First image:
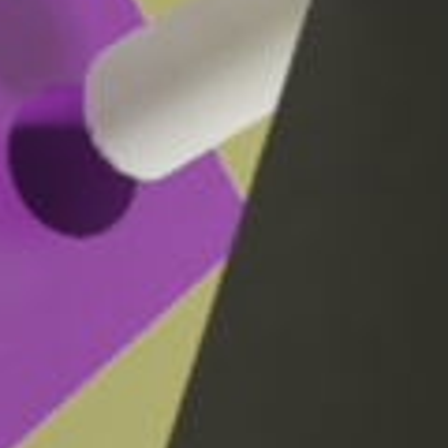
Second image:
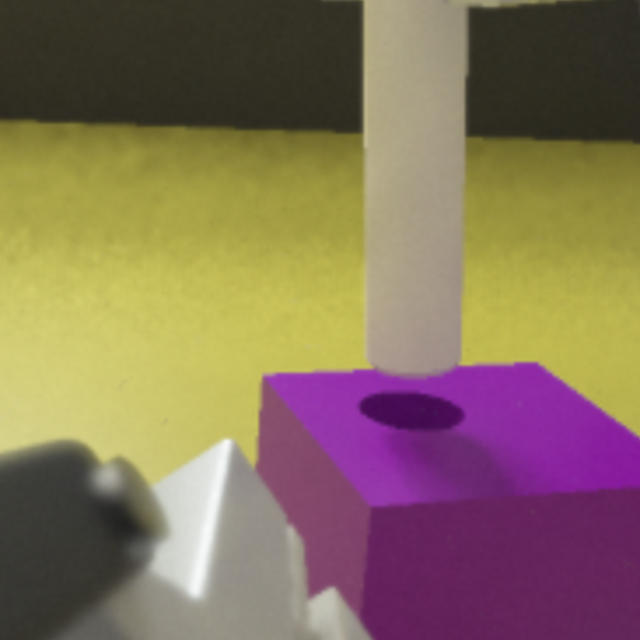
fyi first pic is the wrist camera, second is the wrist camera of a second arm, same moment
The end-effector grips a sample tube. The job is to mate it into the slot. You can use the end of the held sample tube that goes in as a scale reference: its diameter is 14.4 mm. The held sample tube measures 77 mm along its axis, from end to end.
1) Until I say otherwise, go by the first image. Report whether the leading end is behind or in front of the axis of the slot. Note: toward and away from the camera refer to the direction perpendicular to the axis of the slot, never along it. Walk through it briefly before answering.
The first image: leading end at (130, 114), slot at (76, 158)
The second image: leading end at (413, 363), slot at (411, 410)
Let g be the gap along the axis, d the offset away from the first image's camera, and s the offset downward in the first image
s ≈ -0.6 mm
In the first image it looks 6.2 mm out along the axis: 0.71 g + 0.71 d = 6.2
In the second image it looks 7.1 mm out along the axis: 0.93 g - 0.16 d + 0.32 s = 7.1
Solving: g = 8.0 mm, d = 0.8 mm
Final answer: behind
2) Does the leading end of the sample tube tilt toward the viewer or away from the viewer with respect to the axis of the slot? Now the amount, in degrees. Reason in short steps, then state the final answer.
Leading end at (130, 114)
20 mm back along its center line: (280, 22)
If it were straight, that would be at (268, 20)
The difference has a component of 10.1 px away from the viewer
At about 6.12 px/mm, that's 10.1 / 6.12 = 1.7 mm
Its rear end leans asin(1.7 / 20) = 5° that way, so its leading end points toward the viewer
Final answer: toward, 5°
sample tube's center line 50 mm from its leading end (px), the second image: (415, 25)
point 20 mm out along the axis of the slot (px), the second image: (424, 285)
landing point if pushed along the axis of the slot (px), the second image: (408, 412)
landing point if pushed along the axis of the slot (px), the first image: (78, 149)
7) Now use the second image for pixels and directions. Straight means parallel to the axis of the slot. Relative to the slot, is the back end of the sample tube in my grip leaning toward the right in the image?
No
